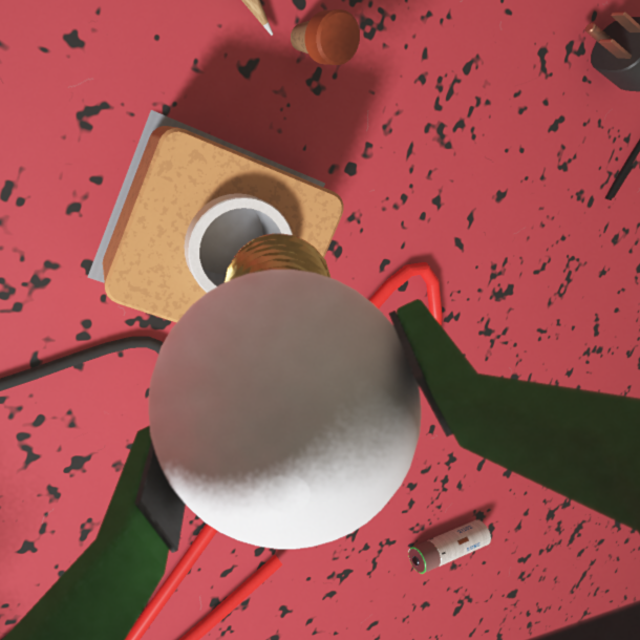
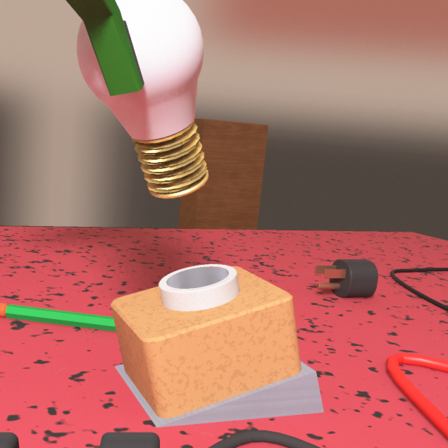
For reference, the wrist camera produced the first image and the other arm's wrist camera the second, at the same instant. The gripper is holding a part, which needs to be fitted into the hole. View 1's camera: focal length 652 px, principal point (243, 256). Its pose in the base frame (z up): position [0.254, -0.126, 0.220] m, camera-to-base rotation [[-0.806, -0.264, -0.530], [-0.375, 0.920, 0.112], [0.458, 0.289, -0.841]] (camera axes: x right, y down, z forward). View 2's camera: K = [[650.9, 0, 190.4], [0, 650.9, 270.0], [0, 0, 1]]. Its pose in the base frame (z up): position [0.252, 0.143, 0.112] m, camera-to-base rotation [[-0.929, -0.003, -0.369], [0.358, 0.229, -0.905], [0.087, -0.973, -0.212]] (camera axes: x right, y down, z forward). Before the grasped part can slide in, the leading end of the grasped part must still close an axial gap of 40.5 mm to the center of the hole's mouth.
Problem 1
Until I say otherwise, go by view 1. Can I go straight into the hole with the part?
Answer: No. Tilt the part's rear end 15° to the right and 8° toward the top of the picture, pivoting on its leading end. Shift the part 1.1 mm toward the bottom of the picture. Then slide it straight in.
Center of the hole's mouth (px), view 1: (242, 251)
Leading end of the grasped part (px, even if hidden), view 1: (277, 280)
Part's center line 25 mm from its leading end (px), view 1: (279, 324)
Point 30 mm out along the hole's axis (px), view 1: (268, 274)
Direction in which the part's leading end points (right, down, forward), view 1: [0.03, -0.35, 0.94]
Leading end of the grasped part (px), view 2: (179, 183)
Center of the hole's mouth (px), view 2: (197, 277)
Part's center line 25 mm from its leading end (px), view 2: (162, 126)
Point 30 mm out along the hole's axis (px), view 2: (185, 208)
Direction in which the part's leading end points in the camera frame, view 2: [0.24, 0.80, 0.55]
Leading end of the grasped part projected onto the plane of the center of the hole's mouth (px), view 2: (195, 277)
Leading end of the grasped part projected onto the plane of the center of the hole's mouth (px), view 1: (241, 247)
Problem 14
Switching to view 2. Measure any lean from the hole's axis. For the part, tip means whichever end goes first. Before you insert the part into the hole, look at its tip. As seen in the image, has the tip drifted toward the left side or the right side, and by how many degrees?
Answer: The right side, 6 degrees
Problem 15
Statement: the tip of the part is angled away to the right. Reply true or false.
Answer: true
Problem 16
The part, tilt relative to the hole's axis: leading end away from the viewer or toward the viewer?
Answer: Away
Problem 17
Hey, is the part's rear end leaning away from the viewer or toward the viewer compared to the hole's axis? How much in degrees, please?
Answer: Toward, 16°
